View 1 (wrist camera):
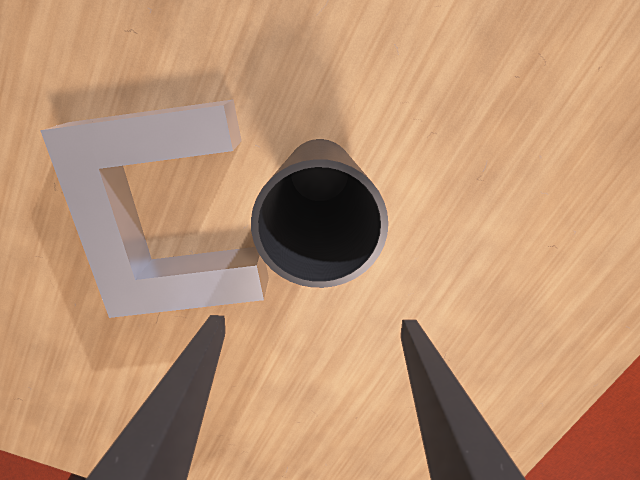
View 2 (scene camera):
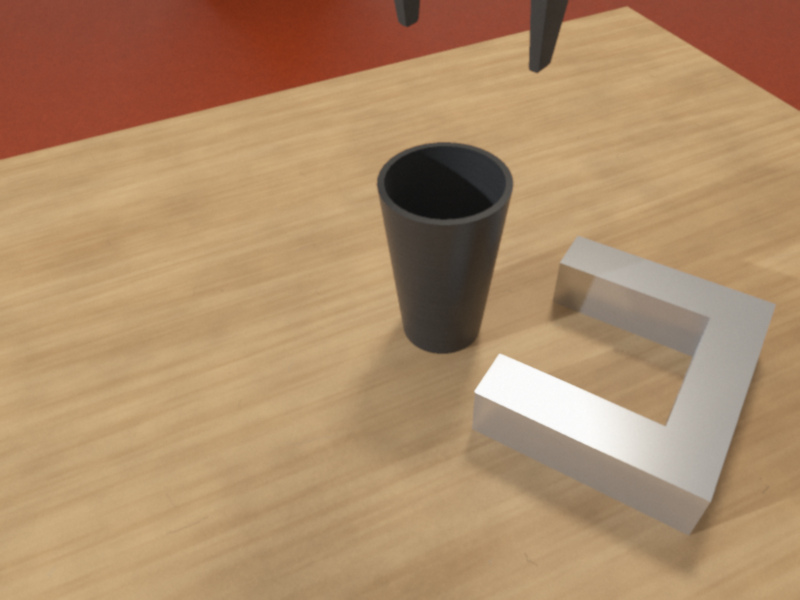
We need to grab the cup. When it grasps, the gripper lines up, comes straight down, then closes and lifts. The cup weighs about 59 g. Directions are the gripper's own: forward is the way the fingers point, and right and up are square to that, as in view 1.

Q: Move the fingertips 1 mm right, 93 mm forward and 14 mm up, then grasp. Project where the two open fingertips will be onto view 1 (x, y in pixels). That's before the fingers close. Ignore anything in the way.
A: [259, 204] and [376, 207]

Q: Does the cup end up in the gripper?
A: No

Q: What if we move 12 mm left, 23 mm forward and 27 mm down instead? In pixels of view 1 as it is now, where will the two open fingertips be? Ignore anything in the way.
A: [212, 345] and [359, 348]

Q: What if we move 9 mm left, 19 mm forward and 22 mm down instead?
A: [214, 341] and [365, 345]
